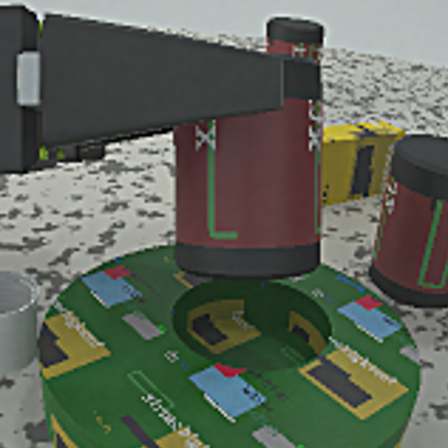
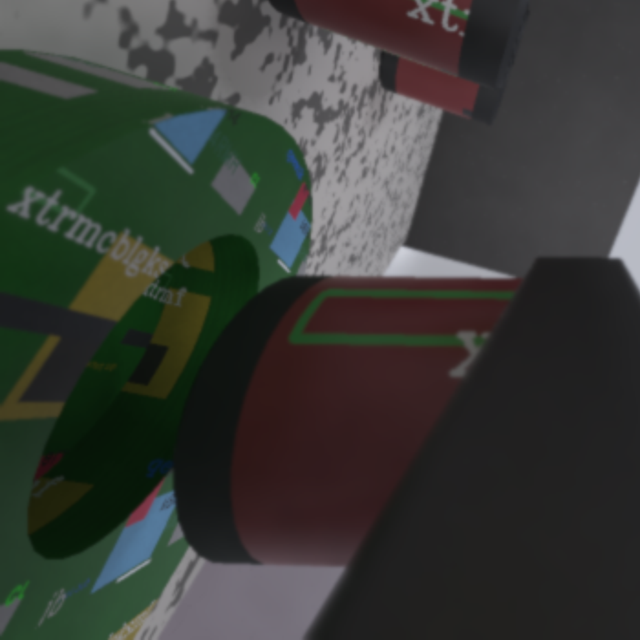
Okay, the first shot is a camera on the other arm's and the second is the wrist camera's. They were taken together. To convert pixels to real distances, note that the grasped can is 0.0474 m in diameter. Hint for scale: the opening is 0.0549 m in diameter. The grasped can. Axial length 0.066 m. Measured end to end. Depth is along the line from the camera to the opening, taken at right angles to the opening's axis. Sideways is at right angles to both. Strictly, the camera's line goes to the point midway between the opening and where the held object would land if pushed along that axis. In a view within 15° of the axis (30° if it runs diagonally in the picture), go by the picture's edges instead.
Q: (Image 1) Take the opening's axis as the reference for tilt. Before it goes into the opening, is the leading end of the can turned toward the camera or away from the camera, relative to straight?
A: toward
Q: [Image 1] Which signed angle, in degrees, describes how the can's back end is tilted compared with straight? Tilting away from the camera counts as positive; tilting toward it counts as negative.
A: +20°
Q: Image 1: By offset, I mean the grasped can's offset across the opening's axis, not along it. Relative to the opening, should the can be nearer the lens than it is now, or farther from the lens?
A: Nearer
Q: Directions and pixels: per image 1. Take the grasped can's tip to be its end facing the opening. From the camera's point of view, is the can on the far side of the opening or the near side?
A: The far side
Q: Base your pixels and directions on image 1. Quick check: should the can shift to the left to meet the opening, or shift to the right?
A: It should shift to the right.
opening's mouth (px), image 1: (252, 319)
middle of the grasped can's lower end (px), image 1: (247, 267)
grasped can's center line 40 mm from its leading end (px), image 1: (248, 144)
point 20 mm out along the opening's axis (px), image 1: (258, 268)
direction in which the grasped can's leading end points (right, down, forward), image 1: [0.00, 0.98, 0.20]
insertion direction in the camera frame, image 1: [-0.08, 0.84, 0.53]
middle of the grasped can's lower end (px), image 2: (275, 402)
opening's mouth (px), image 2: (176, 374)
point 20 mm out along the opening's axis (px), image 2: (289, 396)
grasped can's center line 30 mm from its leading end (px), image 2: (434, 405)
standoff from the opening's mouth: 18.9 mm
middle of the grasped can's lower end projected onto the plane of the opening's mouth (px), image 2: (163, 381)
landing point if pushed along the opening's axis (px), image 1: (242, 315)
